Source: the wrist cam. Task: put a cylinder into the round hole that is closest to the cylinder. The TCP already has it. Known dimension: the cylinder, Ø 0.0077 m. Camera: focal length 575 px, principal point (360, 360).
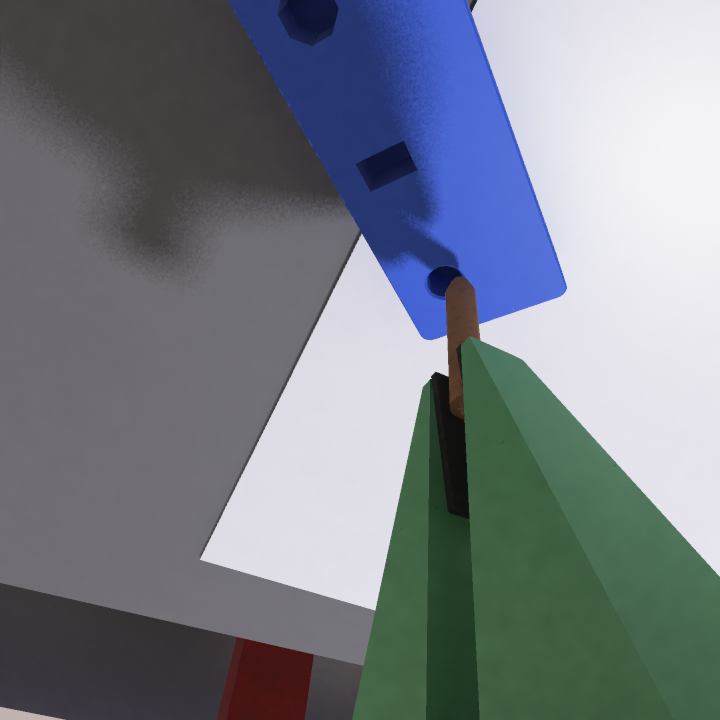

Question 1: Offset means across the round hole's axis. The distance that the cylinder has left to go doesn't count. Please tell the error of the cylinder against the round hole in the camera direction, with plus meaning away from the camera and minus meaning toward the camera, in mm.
-2.7 mm
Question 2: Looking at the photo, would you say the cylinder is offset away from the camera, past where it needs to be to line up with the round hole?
No
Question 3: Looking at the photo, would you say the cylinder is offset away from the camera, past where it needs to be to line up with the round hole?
No
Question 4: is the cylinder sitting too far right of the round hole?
yes
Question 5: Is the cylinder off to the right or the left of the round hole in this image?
The right
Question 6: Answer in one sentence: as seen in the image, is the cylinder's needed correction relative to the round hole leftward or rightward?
Its needed correction is leftward.
